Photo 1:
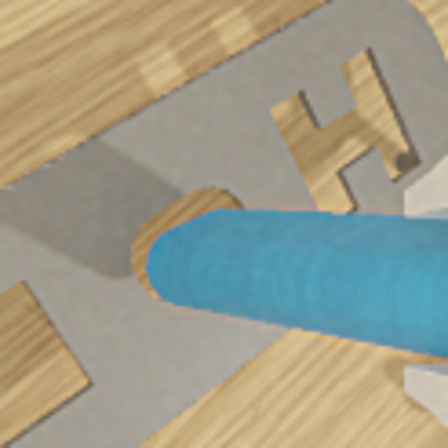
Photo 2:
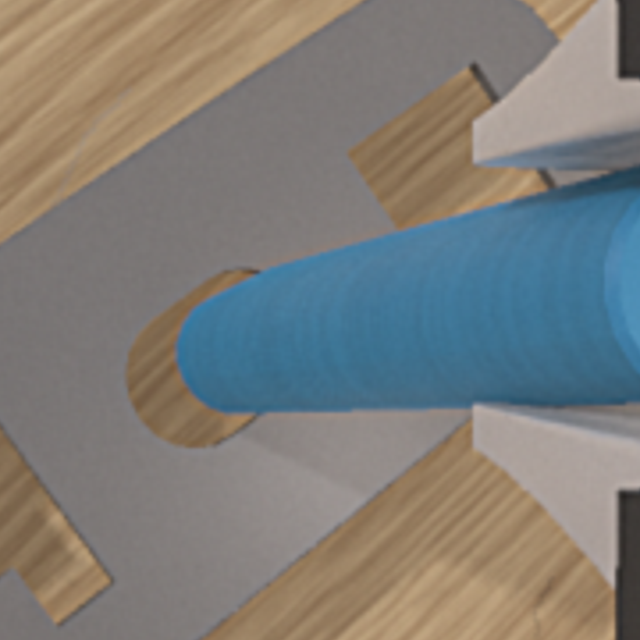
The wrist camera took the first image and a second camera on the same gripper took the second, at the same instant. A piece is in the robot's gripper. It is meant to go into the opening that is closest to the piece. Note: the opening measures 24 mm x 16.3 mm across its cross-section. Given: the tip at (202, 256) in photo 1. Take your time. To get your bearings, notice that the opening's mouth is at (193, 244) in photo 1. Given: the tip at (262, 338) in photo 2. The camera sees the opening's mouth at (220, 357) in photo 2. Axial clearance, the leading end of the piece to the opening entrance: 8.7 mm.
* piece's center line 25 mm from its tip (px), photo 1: (277, 264)
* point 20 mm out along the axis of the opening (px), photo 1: (247, 254)
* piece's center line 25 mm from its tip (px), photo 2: (341, 325)
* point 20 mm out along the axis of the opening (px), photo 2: (275, 342)
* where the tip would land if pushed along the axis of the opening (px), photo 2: (239, 344)
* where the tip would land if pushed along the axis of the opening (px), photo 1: (180, 251)
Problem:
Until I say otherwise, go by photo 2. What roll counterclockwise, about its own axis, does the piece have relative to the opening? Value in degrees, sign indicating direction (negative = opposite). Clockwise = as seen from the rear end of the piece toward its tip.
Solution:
-9.4
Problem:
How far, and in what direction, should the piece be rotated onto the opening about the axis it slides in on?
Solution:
9.4 degrees counterclockwise
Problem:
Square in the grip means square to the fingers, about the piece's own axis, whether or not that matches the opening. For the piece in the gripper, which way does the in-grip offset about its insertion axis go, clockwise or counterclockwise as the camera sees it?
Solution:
counterclockwise
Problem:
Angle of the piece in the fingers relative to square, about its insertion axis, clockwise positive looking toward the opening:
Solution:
-24.9°
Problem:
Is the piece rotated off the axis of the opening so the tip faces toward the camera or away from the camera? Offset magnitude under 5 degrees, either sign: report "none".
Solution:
none
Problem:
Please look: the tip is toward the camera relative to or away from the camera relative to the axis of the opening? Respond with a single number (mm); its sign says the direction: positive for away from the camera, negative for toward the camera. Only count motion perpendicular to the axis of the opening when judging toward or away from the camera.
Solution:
2.7
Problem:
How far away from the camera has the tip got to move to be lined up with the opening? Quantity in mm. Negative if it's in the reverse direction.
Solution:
-2.7
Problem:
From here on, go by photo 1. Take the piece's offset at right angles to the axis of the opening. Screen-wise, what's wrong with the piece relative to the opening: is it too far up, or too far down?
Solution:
It's too far down on the screen.
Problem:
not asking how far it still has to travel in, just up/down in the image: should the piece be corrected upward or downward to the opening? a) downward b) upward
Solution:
b
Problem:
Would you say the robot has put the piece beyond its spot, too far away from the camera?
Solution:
No
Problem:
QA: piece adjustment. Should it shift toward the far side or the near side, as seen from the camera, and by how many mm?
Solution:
Far side, 2.1 mm
